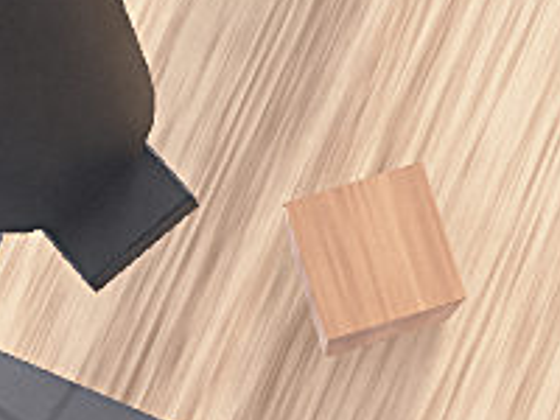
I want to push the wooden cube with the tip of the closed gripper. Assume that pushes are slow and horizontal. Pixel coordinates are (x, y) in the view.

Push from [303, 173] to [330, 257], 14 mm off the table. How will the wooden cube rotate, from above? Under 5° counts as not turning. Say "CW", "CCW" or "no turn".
CCW
